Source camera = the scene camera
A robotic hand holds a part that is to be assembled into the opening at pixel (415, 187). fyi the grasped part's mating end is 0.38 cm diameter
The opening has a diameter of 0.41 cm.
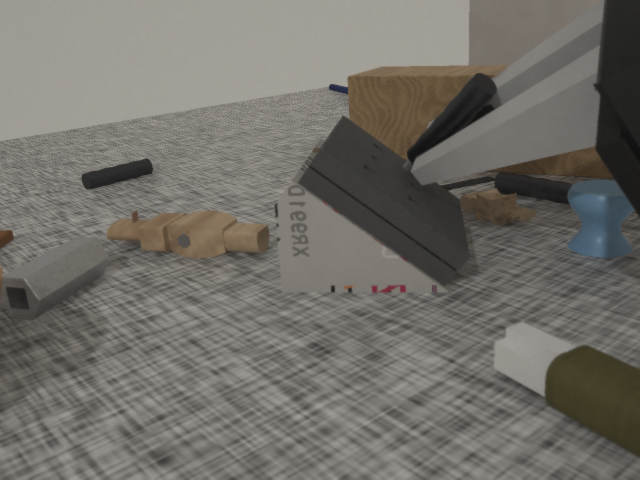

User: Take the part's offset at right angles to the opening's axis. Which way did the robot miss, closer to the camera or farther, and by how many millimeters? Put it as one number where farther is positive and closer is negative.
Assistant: +8.7 mm

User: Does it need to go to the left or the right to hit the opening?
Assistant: right

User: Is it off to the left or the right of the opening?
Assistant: left

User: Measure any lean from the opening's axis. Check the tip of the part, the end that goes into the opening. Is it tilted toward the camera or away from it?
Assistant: Away from it

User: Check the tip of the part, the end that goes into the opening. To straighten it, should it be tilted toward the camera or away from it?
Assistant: Toward the camera
